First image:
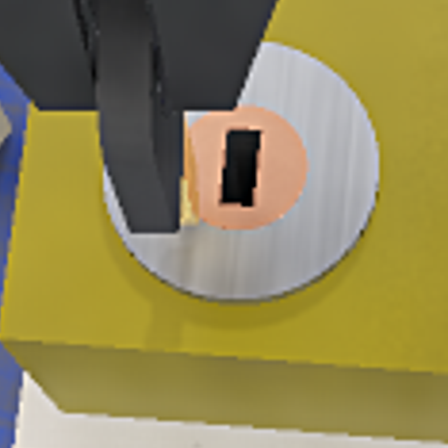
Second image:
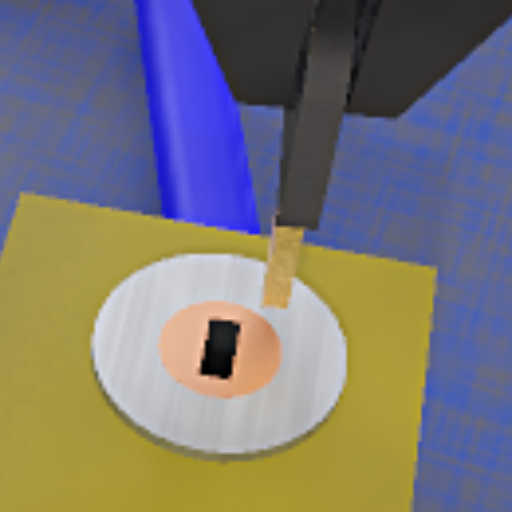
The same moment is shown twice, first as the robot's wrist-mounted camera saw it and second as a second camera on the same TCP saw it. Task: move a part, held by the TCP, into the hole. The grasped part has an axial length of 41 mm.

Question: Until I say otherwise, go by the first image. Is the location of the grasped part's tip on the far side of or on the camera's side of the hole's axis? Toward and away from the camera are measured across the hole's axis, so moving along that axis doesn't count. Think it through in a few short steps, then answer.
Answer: The first image: tip at (184, 213), hole at (240, 167)
The second image: tip at (273, 299), hole at (220, 348)
Let g be the gap along the axis, d the offset away from the first image's camera, and s the offset to the right in the first image
s ≈ -6.4 mm
In the first image it looks -3.2 mm out along the axis: 0.41 g + 0.91 d + 0.05 s = -3.2
In the second image it looks 6.2 mm out along the axis: 0.64 g - 0.72 d - 0.26 s = 6.2
Solving: g = 2.3 mm, d = -4.2 mm
Final answer: Camera's side
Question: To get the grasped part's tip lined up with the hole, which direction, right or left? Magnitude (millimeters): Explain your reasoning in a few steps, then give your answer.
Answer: Tip at (184, 213), hole at (240, 167)
Gap along the axis ≈ 2.3 mm
Pushed straight in, it lands at (187, 222)
Its miss has a component of 65.2 px left
Scale that way ≈ 10.15 px/mm
Offset = 65.2 / 10.15 = 6.4 mm
Final answer: Right, 6.4 mm
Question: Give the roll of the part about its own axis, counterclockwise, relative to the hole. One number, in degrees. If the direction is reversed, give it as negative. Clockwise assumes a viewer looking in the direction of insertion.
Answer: +5
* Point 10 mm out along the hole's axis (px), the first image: (231, 123)
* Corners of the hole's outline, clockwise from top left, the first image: (227, 127), (261, 130), (253, 206), (218, 204)
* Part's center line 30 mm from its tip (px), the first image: (146, 66)
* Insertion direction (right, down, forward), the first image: [0.03, 0.21, 0.98]
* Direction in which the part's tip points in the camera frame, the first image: [0.00, 0.21, 0.98]
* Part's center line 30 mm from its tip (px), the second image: (316, 79)
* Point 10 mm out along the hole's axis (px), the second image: (232, 286)
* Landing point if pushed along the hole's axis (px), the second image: (270, 313)
